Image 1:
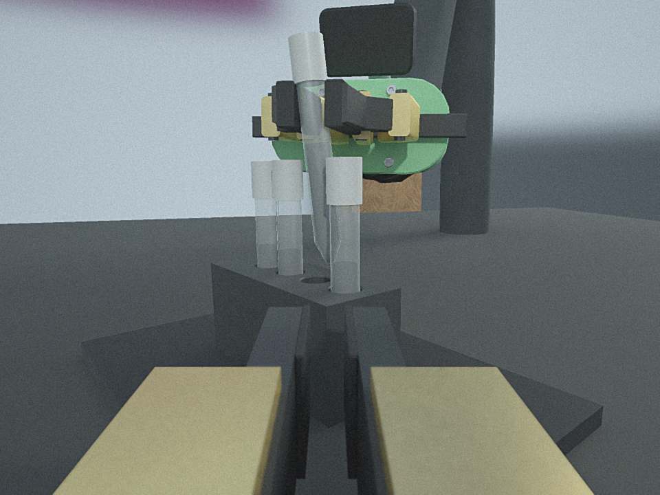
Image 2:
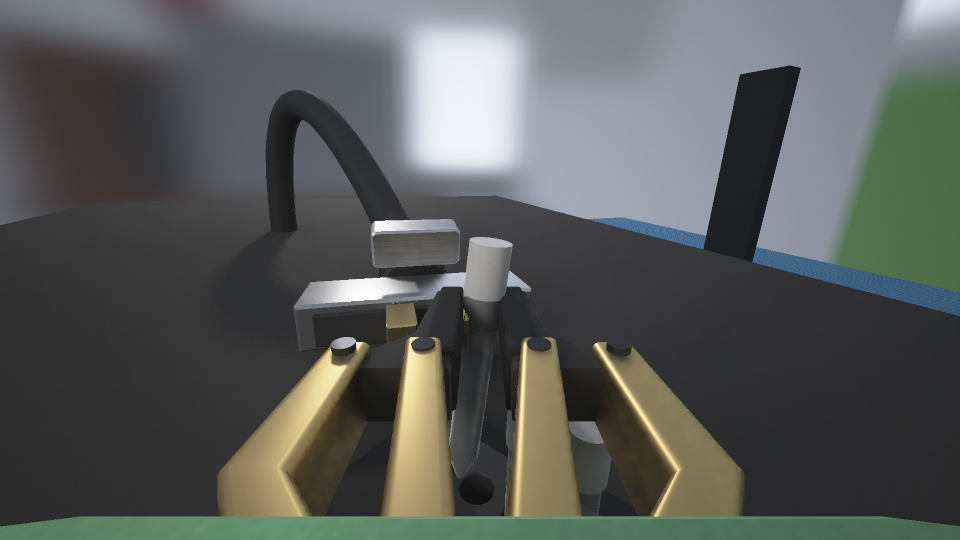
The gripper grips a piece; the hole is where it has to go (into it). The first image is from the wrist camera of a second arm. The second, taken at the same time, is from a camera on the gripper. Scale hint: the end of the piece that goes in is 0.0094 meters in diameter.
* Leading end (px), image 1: (330, 264)
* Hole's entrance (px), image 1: (315, 279)
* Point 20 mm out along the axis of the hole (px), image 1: (314, 223)
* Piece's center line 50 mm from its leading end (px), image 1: (314, 118)
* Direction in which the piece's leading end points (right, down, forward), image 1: [0.11, 0.98, 0.17]
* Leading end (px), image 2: (460, 475)
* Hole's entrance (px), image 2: (476, 487)
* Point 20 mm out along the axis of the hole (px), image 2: (478, 436)
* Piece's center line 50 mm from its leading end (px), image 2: (479, 330)
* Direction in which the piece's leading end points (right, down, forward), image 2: [-0.12, 0.96, 0.26]
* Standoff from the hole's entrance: 5.4 mm
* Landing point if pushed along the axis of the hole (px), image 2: (459, 488)
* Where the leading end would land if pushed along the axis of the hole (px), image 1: (330, 279)
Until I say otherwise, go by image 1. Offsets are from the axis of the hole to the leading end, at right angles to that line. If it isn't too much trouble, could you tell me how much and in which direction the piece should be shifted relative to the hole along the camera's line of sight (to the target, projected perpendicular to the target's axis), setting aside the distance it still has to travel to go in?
0.9 mm away from the camera
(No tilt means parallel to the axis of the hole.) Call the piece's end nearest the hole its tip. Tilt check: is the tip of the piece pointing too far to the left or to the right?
right
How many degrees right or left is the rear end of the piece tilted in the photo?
5.4° left.
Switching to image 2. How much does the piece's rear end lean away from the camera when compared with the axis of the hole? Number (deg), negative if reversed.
+1.1
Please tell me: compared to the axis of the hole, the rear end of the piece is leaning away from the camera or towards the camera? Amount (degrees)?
Away, 1.1 degrees
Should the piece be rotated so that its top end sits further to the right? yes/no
no
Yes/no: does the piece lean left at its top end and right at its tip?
no
